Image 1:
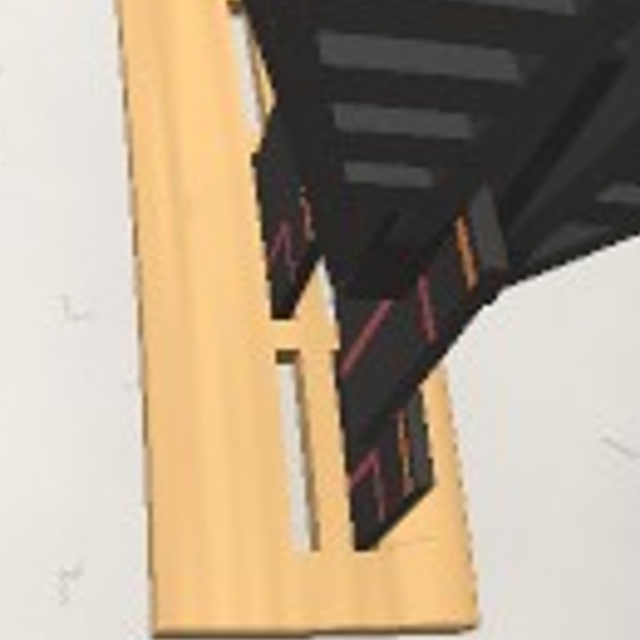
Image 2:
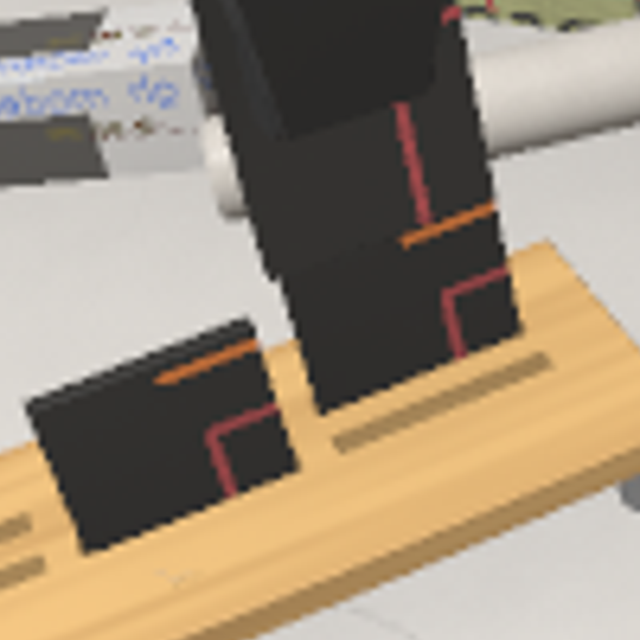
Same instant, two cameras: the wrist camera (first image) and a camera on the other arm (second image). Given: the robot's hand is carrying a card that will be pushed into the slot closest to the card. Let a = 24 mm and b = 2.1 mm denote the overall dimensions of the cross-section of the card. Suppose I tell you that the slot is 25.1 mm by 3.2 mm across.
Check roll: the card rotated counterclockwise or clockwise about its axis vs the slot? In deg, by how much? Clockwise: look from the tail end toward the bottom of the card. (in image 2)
0.0 deg
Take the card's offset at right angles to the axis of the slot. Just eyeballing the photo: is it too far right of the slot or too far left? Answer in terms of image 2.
It's too far left.
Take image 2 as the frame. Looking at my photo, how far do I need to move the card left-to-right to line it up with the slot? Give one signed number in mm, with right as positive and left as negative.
+2.0 mm
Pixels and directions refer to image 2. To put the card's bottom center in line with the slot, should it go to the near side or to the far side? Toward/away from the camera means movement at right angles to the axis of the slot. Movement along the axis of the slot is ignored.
far side
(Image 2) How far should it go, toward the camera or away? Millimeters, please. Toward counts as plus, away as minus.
-1.5 mm
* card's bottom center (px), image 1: [346, 331]
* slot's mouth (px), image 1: [298, 446]
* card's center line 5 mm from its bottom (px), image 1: [361, 306]
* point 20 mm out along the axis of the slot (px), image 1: [348, 369]
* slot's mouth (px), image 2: [443, 402]
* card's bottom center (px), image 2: [381, 234]
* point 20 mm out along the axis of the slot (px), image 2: [406, 252]
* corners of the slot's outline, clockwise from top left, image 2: [329, 437], [543, 350], [555, 366], [339, 455]
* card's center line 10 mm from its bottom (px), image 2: [360, 150]
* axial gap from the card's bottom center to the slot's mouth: 23.8 mm
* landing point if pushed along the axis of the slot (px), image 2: [427, 415]
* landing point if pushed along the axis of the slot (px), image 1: [287, 428]
